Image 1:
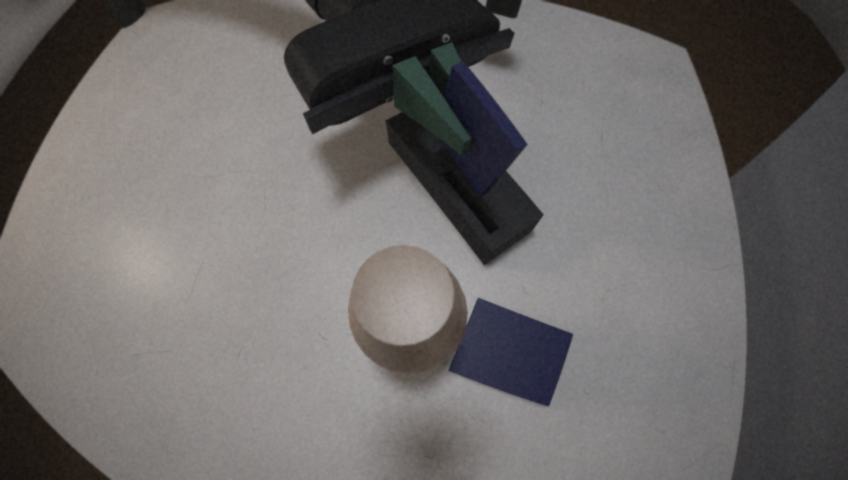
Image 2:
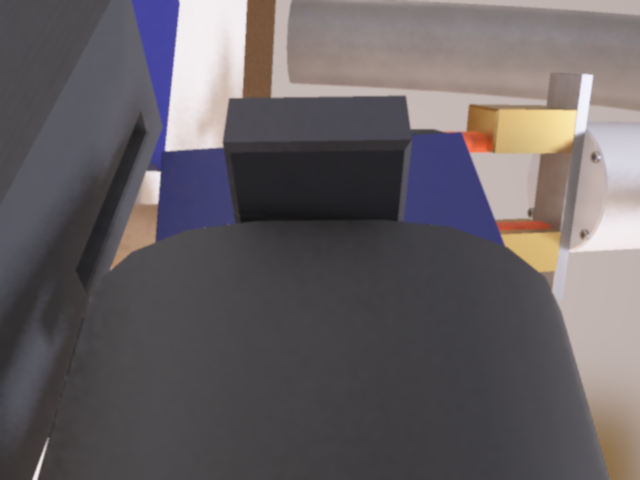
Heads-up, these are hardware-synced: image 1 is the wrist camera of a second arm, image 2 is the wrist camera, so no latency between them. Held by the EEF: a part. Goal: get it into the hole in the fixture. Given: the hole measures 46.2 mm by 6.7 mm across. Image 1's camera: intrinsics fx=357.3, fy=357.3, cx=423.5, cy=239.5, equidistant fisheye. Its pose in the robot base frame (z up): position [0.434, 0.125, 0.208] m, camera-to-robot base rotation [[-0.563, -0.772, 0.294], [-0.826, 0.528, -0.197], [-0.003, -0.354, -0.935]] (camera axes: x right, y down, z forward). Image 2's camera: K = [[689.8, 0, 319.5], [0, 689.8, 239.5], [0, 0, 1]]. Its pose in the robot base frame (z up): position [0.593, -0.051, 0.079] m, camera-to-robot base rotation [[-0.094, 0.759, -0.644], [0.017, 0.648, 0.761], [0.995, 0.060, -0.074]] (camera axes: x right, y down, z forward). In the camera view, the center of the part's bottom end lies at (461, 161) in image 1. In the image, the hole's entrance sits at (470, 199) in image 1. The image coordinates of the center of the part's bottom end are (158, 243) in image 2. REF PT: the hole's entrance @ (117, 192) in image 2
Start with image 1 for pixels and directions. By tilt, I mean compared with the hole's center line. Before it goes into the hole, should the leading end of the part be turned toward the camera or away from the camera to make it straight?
toward
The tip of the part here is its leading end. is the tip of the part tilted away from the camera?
yes
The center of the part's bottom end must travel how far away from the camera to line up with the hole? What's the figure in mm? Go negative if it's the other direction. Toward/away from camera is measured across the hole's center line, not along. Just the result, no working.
-15
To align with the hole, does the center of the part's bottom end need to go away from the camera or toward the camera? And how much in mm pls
toward, 15 mm
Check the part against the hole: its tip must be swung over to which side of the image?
Right
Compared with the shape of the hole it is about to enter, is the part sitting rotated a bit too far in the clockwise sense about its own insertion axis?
Yes
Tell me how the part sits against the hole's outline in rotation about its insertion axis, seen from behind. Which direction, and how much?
Clockwise, 2 degrees
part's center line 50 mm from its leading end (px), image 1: (482, 117)
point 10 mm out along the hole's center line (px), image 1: (472, 191)
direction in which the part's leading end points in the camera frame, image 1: [-0.09, 0.18, 0.98]
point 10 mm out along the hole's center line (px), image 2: (164, 195)
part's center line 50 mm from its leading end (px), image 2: (424, 224)
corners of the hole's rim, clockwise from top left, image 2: (142, 108), (148, 131), (87, 291), (77, 269)
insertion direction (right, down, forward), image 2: [-1.00, -0.06, 0.07]
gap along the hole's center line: 14 mm
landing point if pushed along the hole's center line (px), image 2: (84, 239)
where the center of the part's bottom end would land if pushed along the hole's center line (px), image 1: (459, 174)
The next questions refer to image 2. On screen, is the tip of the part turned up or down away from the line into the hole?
down
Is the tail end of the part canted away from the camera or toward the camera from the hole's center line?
away
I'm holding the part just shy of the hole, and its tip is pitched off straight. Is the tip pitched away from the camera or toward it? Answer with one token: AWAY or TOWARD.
TOWARD
